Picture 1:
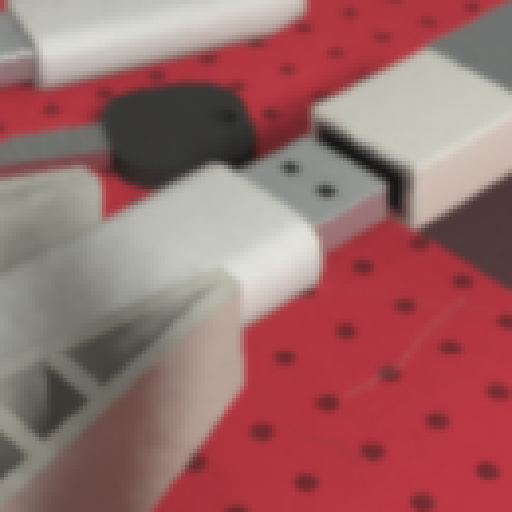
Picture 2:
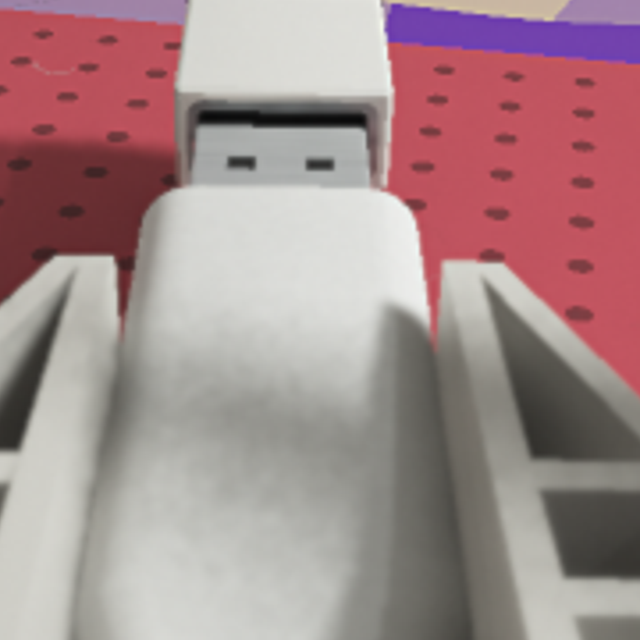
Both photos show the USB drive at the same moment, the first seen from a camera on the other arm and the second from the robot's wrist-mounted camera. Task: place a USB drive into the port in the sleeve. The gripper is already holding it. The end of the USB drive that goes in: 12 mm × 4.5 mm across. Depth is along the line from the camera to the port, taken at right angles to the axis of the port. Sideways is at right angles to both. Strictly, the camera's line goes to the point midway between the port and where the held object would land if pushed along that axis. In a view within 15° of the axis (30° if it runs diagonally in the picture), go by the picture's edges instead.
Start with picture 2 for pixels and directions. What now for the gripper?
It's lined up and straight, so guide it straight in.
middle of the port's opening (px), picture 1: (360, 169)
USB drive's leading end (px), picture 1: (346, 176)
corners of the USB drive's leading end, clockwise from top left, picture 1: (307, 134), (388, 183), (387, 219), (306, 168)
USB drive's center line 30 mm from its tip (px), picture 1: (125, 299)
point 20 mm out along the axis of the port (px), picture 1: (219, 247)
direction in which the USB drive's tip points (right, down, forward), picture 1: [0.76, -0.31, 0.58]
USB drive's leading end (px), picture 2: (280, 154)
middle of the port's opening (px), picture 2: (282, 141)
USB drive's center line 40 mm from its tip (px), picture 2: (274, 538)
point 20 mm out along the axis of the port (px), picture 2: (280, 291)
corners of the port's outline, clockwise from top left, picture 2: (196, 109), (369, 112), (365, 172), (198, 170)
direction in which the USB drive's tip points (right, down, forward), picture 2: [0.00, -0.60, 0.80]
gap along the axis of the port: 1.9 mm
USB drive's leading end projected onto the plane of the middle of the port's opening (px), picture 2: (280, 142)
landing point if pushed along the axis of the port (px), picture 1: (359, 168)
